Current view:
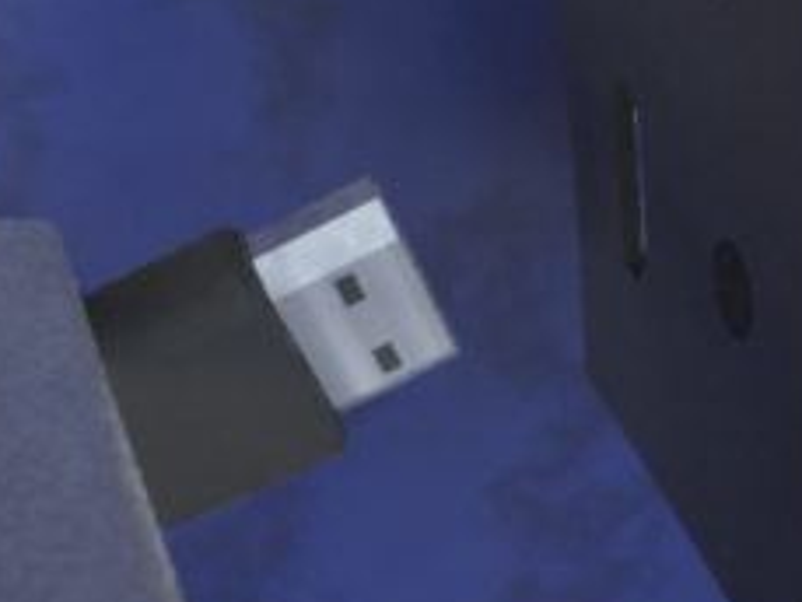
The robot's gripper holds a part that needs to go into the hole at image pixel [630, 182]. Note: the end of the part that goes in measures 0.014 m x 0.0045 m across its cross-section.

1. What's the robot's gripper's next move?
Swing the part's tail end 16° up in the image and 9° closer to the camera, pivoting on its tip. Roll it 11° counterclockwise, as seen from its tail end. Move the part 3.3 mm up in the image and 7.0 mm farther from the camera. Then guide it straight in.
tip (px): (421, 273)
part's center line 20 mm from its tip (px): (141, 409)
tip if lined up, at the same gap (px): (398, 227)
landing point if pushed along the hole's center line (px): (669, 224)
